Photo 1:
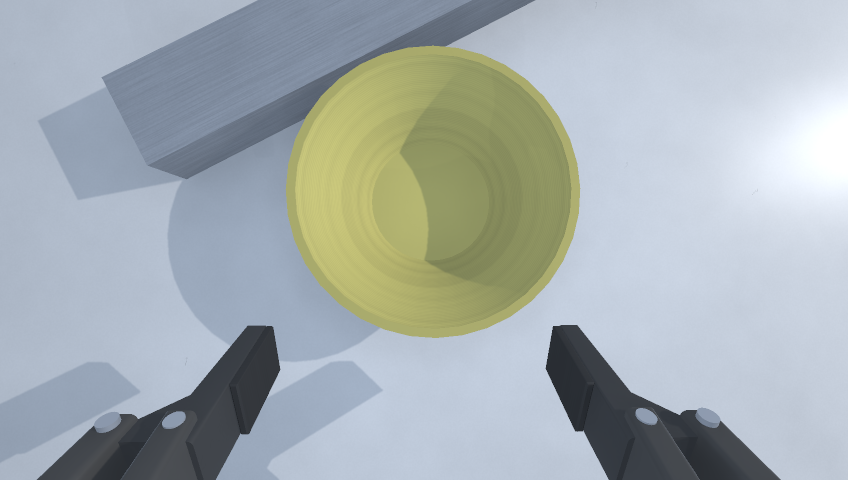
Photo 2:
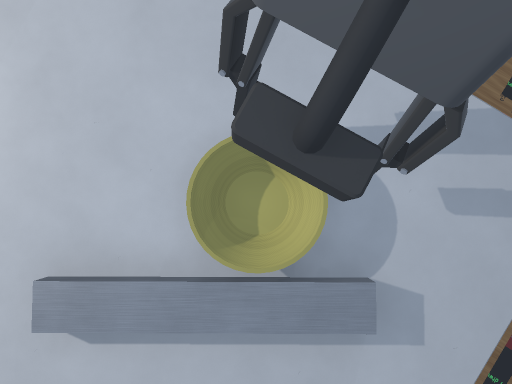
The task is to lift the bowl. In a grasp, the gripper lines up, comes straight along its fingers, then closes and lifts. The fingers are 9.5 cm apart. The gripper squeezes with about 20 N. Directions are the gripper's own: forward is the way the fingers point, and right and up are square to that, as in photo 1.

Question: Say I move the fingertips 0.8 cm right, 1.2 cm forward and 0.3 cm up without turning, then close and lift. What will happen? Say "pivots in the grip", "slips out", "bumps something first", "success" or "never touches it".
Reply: slips out

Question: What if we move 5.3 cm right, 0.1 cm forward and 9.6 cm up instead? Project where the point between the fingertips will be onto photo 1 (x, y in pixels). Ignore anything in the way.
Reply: (621, 40)

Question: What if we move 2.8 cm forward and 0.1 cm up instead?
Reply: (413, 302)

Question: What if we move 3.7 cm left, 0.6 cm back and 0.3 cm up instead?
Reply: (300, 352)

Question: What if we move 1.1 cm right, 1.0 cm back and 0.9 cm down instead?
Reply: (448, 388)

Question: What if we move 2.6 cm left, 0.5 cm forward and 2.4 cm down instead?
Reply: (346, 390)

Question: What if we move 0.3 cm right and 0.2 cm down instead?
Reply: (423, 352)

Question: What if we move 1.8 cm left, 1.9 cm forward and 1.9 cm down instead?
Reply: (369, 355)
